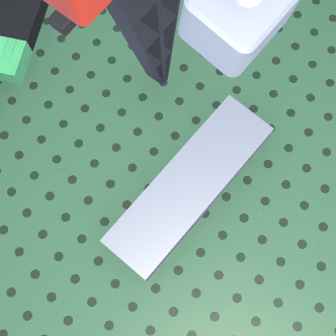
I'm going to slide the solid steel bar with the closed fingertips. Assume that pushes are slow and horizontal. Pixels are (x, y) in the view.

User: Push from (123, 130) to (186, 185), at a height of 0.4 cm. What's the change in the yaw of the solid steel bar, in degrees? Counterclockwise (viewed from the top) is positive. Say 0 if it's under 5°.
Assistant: 0
